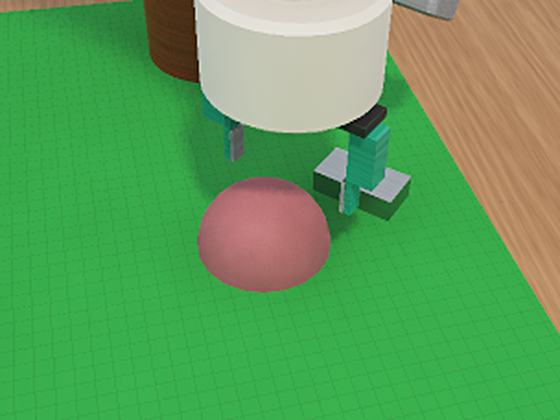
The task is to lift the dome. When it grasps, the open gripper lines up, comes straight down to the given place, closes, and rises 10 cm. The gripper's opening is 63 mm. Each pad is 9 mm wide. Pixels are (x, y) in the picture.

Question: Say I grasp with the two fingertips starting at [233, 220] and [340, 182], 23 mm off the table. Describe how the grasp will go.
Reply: A finger hits the dome on the way in.
